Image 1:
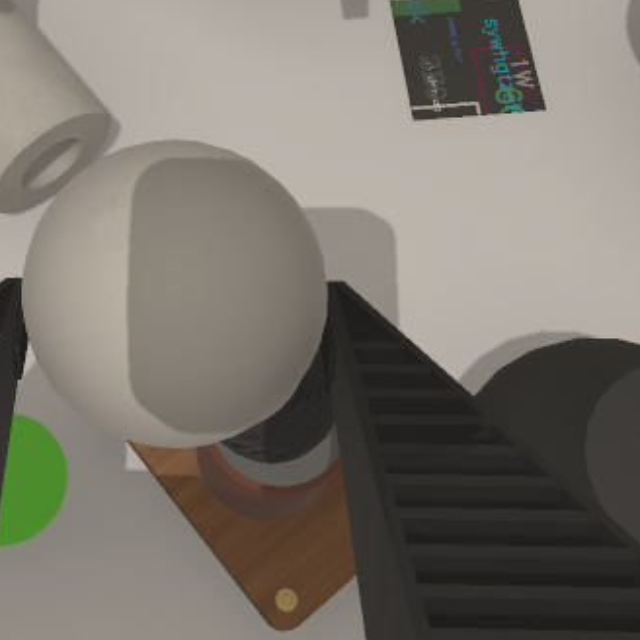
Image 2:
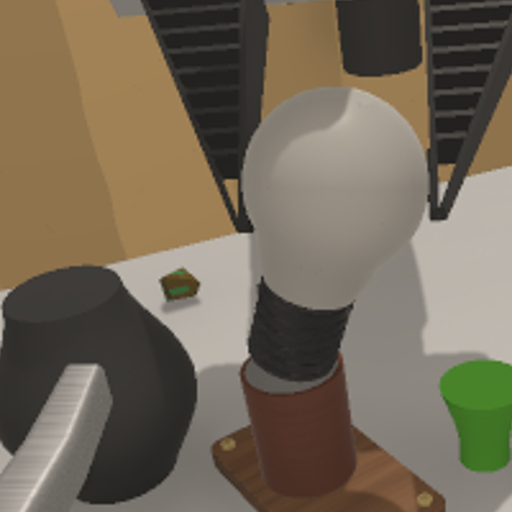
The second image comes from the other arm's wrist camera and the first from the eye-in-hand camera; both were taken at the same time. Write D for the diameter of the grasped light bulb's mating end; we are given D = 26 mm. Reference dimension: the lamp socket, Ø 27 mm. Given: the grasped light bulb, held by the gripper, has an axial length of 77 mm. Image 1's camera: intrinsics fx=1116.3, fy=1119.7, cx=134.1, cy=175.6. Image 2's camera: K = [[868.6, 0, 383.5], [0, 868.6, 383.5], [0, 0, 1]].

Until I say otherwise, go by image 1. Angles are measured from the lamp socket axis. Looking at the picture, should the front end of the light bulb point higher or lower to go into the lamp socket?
higher
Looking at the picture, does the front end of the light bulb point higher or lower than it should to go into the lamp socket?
lower
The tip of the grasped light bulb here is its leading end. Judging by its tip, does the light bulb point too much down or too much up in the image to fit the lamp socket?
down
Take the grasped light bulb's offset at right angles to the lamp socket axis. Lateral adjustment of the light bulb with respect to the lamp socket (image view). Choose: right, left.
Right
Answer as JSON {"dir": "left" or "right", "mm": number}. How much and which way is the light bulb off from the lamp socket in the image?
{"dir": "left", "mm": 1}
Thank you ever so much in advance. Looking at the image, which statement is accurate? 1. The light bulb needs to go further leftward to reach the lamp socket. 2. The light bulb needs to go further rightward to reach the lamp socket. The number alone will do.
2
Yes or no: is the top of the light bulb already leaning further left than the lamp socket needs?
yes
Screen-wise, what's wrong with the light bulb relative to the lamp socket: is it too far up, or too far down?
It's too far up on the screen.
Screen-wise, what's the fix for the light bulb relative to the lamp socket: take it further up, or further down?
Take it further down on the screen.
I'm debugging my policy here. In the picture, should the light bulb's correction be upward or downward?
Downward
